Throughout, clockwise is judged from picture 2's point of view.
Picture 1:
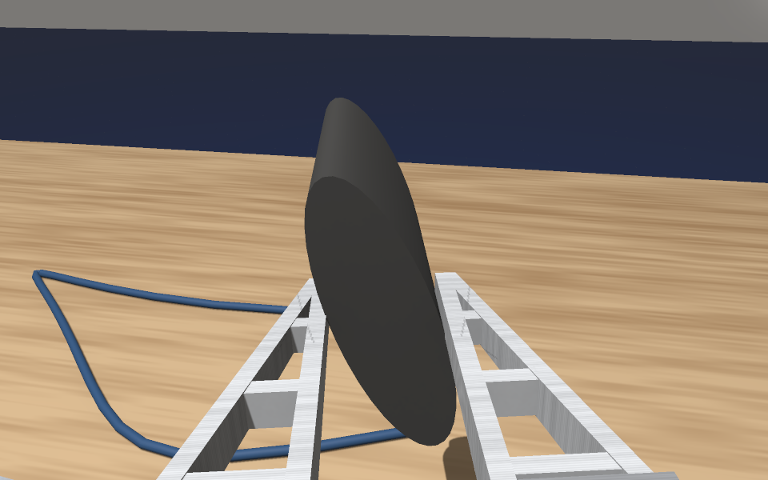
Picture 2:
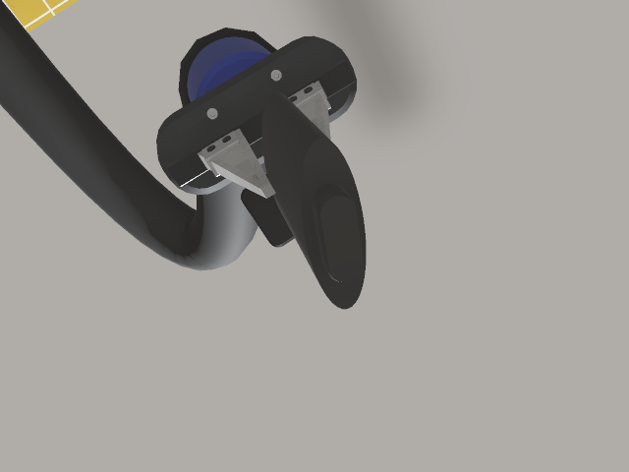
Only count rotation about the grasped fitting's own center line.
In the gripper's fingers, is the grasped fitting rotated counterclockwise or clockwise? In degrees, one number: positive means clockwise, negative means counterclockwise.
18.8

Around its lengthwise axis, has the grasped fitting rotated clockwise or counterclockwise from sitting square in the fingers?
clockwise
